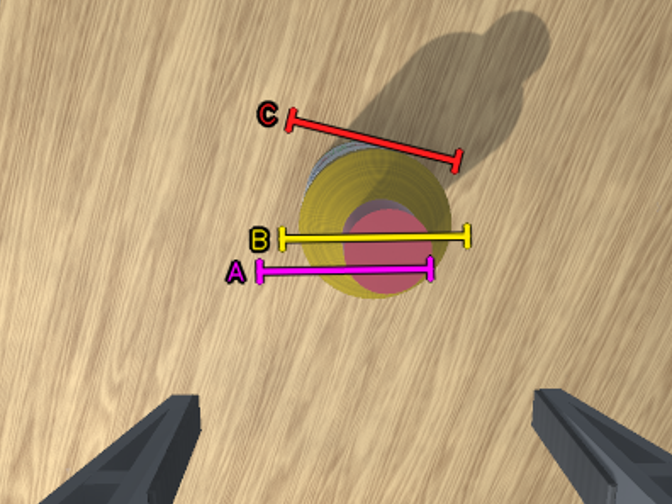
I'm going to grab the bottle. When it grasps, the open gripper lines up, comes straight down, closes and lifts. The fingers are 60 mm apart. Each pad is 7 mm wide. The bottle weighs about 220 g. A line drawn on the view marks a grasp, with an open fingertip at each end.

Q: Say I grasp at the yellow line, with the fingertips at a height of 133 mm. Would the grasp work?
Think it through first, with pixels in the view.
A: Open fingertips: (282, 239) and (467, 236)
Way in: clear.
The fingers overlap it by 4 mm from their tips.
Width at the pads: 27 mm
Once gripped, the pads press on it about 5° from head-on.
Weight: about 220 g
Center of mass: (366, 209), 4 mm horizontally from the middle of where it's gripped
The pads can hold that.
Answer: Yes
